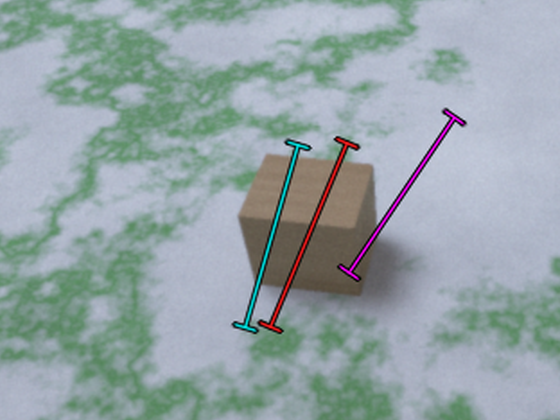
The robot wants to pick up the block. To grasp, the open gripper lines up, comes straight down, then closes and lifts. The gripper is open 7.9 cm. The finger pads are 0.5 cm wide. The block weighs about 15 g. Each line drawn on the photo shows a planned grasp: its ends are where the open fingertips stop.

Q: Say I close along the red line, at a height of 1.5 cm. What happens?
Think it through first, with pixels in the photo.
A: Open fingertips: (270, 326) and (346, 143)
Way in: clear.
The fingers overlap it by 1.3 cm from their tips.
Width at the pads: 2.7 cm
Once gripped, the pads press on it head-on.
Weight: about 15 g
Center of mass: (313, 225), 0.1 cm horizontally from the middle of where it's gripped
The pads can hold that.
Answer: It's held firmly, and lifts cleanly.
